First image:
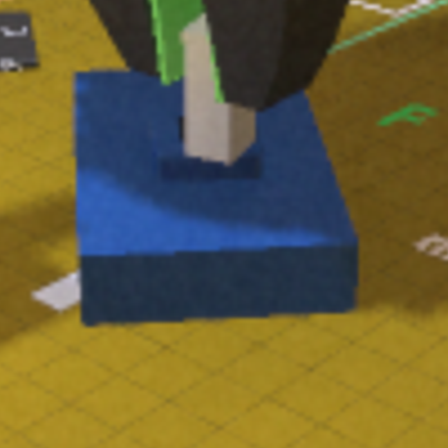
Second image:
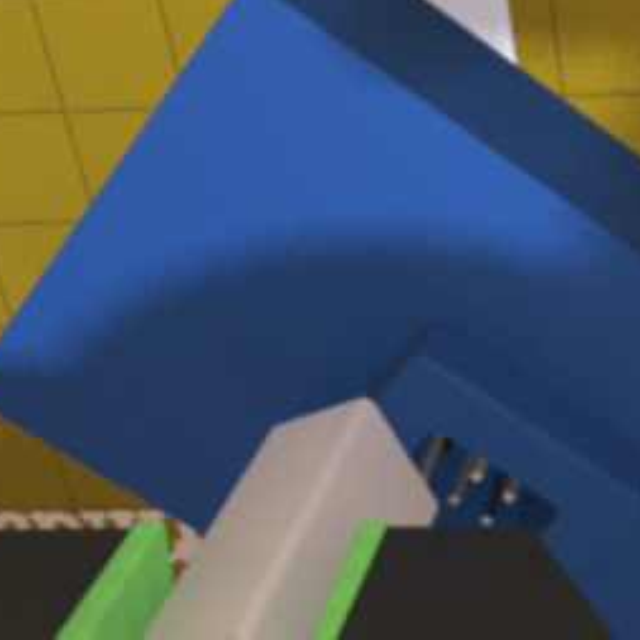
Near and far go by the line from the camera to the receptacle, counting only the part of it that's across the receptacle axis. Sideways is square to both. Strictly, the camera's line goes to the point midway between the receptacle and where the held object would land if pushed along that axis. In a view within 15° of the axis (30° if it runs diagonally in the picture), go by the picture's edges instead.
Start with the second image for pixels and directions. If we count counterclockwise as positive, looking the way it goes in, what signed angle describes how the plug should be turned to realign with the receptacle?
28.6°
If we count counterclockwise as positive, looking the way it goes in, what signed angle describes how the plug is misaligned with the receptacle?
-28.6°
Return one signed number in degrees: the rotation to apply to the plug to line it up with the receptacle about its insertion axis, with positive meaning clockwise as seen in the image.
-28.6
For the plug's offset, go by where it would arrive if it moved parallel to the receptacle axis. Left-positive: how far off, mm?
8.4 mm
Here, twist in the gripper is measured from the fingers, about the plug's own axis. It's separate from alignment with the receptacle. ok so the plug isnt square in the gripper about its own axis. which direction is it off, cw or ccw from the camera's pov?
ccw
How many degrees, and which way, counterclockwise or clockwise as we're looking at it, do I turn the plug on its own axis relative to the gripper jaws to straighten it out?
23.4 degrees clockwise
